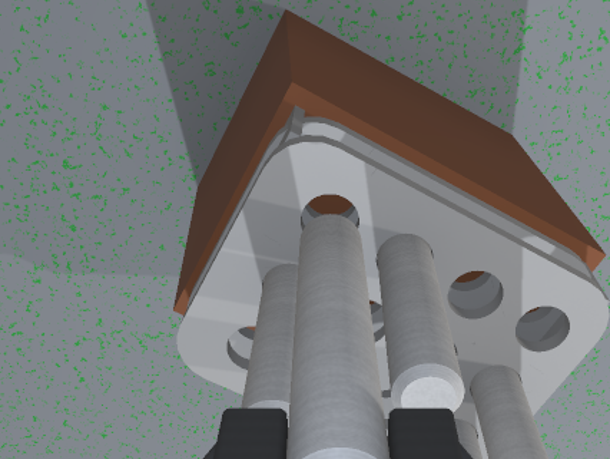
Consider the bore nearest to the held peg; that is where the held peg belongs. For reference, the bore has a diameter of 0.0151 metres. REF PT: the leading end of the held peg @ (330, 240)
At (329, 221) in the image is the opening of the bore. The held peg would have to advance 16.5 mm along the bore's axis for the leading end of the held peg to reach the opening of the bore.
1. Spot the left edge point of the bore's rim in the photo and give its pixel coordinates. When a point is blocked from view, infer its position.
(300, 220)

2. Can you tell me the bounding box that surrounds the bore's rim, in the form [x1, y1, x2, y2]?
[300, 194, 359, 247]

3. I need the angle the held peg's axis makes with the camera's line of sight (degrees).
23 degrees

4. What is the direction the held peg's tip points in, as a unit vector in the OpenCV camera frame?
[-0.02, -0.44, 0.90]

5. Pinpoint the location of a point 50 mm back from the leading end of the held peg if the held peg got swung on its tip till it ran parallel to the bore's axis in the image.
(328, 364)

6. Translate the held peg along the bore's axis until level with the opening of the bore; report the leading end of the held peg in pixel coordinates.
(331, 211)

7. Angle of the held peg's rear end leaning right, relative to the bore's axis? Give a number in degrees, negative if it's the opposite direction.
+1

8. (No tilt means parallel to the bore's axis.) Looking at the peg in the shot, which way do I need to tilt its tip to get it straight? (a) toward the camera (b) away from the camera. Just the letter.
a

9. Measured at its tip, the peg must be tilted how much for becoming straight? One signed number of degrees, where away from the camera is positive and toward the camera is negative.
-3°

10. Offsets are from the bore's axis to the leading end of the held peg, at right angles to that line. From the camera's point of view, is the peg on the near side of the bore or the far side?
The near side.

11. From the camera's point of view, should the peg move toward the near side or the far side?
Toward the far side.

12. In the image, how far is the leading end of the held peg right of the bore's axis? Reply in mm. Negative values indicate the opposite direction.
0

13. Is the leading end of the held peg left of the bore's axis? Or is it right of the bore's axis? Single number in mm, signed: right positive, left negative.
0
